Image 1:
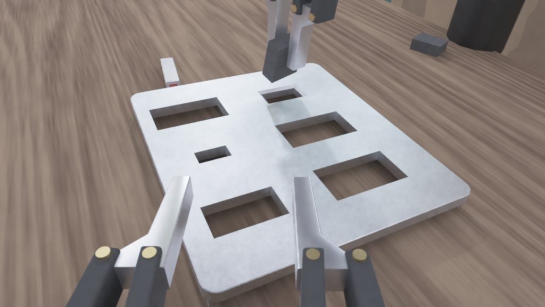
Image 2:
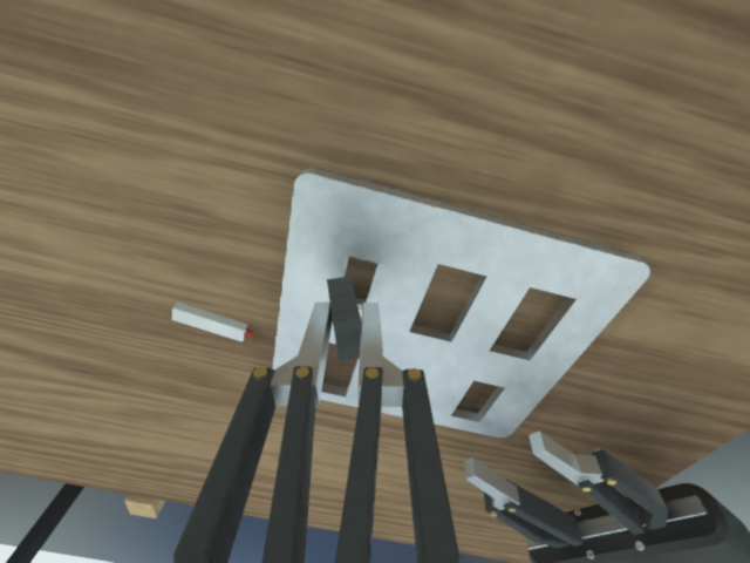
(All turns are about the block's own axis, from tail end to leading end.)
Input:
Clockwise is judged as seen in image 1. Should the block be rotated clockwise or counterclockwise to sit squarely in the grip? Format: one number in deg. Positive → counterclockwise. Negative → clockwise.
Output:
-1
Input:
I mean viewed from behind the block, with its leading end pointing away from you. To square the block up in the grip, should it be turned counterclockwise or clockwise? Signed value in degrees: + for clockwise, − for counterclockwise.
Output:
1
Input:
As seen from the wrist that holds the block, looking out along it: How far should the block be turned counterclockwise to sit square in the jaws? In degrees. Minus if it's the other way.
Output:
-1
